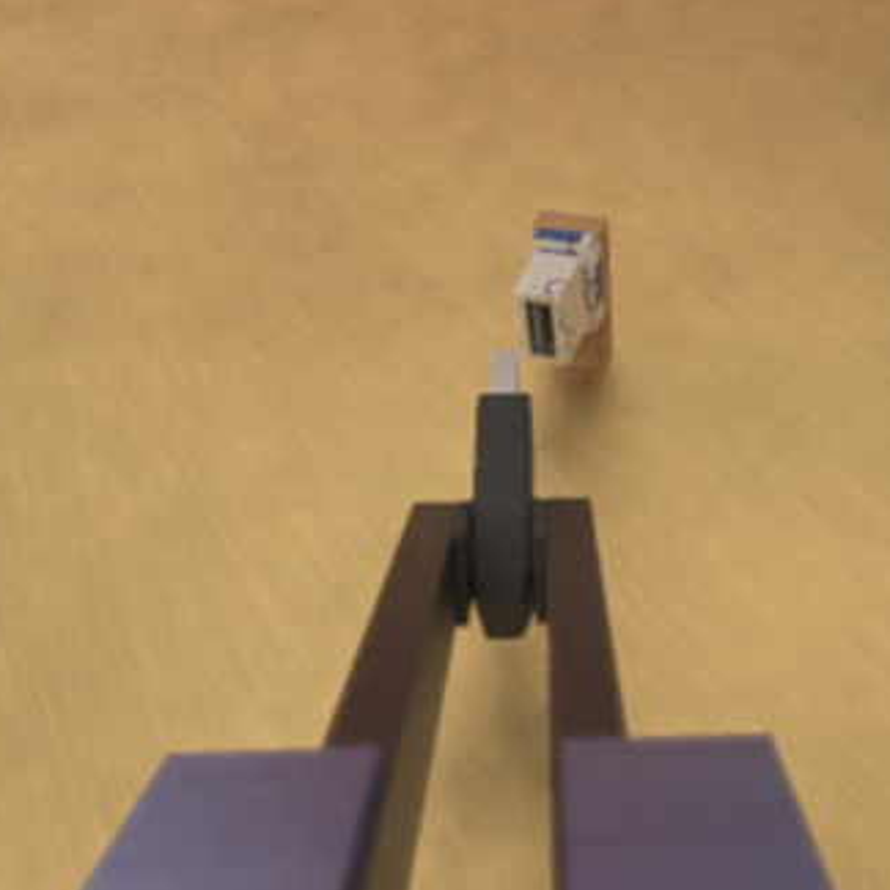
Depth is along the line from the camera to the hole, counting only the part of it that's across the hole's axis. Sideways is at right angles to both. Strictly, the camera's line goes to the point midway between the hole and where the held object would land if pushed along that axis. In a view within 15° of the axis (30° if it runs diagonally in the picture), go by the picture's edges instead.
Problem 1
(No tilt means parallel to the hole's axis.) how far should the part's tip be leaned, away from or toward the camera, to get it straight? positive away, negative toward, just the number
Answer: -11.4°
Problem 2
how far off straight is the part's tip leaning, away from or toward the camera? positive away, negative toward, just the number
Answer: +11.4°
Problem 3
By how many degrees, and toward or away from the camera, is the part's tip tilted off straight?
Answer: 11.4 degrees, away from the camera.
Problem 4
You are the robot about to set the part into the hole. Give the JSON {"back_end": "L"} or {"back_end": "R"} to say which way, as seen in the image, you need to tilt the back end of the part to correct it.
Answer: {"back_end": "L"}
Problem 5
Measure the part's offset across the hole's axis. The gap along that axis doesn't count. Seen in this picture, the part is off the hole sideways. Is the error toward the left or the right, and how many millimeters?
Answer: Toward the left, 1.5 mm
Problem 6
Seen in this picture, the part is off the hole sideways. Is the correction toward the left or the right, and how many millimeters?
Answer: Toward the right, 1.5 mm
